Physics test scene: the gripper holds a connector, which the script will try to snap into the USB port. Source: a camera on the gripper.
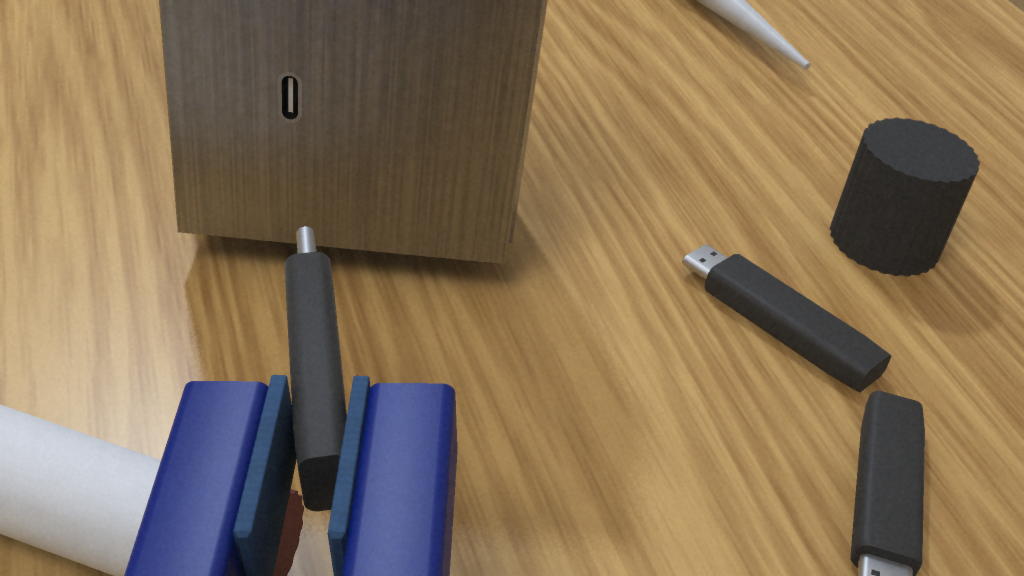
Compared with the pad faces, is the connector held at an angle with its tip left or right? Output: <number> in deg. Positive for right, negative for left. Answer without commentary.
-11

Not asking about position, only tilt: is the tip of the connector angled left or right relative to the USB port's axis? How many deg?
left, 11°

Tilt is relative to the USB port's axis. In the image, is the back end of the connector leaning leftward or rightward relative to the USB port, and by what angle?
Rightward, 11°

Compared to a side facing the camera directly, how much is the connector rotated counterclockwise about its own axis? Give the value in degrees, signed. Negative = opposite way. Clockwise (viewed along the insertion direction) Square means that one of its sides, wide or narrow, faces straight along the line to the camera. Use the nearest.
3

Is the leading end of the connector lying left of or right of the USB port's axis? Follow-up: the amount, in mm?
right, 9 mm

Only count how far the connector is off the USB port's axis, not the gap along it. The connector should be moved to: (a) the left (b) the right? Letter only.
a

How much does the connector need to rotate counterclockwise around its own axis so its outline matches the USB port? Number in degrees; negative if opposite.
-6

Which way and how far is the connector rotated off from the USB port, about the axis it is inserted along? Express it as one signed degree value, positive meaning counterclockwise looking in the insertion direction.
+6°

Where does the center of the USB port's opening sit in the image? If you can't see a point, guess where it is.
(289, 97)

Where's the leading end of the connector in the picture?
(307, 248)

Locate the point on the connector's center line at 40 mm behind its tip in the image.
(323, 457)

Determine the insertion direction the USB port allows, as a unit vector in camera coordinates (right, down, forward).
[0.01, -0.64, 0.77]

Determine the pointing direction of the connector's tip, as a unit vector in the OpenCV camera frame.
[-0.18, -0.64, 0.74]

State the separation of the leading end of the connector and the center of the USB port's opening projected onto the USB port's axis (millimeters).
42 mm

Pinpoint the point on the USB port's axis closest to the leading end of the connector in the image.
(244, 245)

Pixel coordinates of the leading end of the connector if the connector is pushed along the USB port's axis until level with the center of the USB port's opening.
(342, 100)
